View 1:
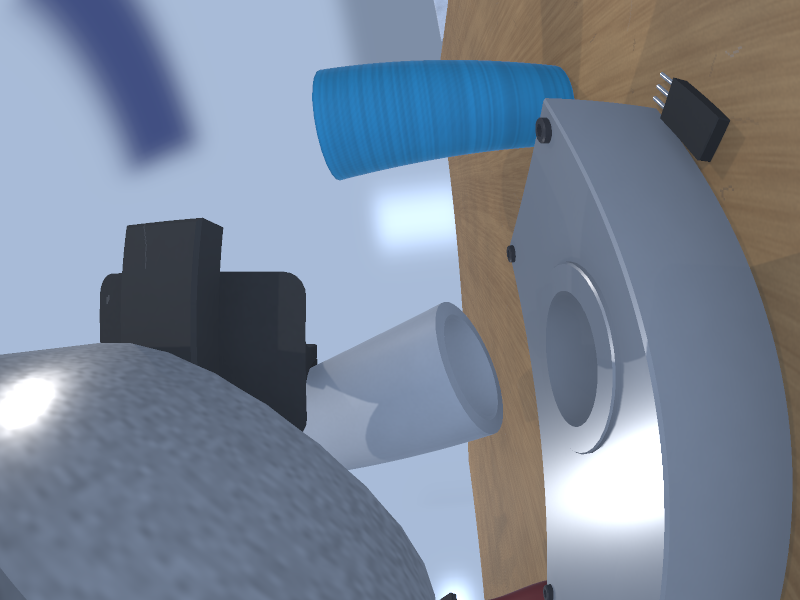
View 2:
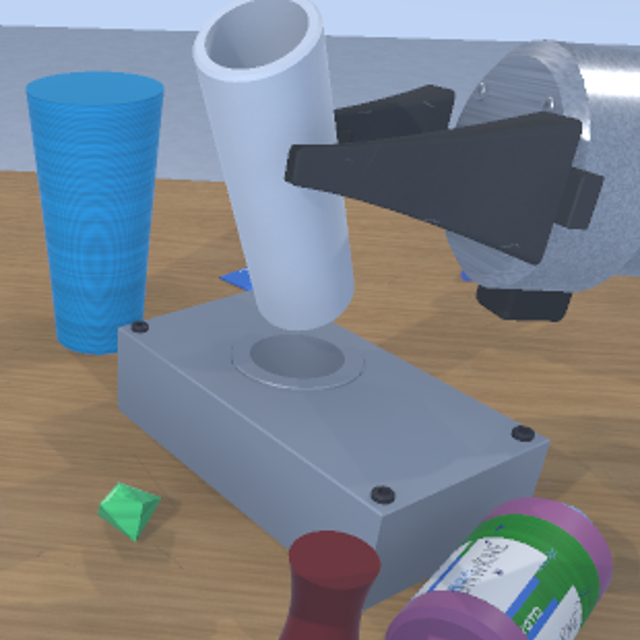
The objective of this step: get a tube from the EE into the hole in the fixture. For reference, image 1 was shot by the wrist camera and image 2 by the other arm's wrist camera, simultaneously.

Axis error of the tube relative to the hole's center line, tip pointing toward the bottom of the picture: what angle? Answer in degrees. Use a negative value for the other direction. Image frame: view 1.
-15
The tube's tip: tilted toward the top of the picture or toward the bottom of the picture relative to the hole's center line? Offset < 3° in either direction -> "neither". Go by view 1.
up
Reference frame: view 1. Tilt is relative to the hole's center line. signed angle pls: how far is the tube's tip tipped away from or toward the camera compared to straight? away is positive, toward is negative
-25°
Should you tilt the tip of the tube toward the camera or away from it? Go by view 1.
away
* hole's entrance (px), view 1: [567, 359]
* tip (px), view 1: [473, 366]
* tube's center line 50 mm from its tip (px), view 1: [316, 422]
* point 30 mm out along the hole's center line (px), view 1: [435, 375]
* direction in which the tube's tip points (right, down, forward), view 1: [0.80, -0.43, -0.43]
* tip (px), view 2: [304, 291]
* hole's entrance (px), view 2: [297, 355]
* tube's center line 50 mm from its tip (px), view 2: [281, 170]
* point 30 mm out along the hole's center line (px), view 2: [307, 268]
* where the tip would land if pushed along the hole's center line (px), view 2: [297, 353]
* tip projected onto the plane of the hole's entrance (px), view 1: [567, 354]
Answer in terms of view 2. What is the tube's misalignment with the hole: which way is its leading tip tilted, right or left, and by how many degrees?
Right, 11 degrees
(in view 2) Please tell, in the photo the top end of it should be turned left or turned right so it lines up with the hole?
right
